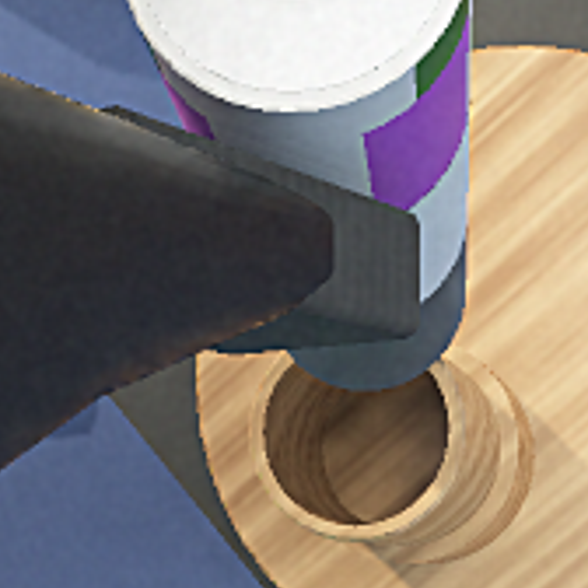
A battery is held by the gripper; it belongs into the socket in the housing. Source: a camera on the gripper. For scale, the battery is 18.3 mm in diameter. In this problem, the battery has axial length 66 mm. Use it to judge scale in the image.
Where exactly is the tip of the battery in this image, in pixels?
[366, 294]
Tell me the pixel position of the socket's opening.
[354, 430]
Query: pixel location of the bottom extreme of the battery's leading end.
[366, 391]
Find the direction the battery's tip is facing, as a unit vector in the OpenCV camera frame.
[0.06, 0.11, 0.99]
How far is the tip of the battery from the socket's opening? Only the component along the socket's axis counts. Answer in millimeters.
Can't tell exactly when looking along the axis: probably 2 to 18 mm. A look from the side would settle it.
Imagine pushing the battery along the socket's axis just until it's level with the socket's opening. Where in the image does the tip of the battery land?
[386, 309]
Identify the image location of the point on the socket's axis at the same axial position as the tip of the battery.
[333, 422]
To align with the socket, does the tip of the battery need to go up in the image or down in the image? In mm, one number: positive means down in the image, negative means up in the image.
+11.7
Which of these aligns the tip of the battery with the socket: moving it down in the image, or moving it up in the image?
down
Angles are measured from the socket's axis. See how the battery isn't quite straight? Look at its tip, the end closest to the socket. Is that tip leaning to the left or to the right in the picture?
Left
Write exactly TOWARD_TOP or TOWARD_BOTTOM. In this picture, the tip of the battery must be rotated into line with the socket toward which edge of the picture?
TOWARD_TOP
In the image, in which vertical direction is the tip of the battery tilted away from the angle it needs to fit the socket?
Down
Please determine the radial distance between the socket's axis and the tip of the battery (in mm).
12.1 mm
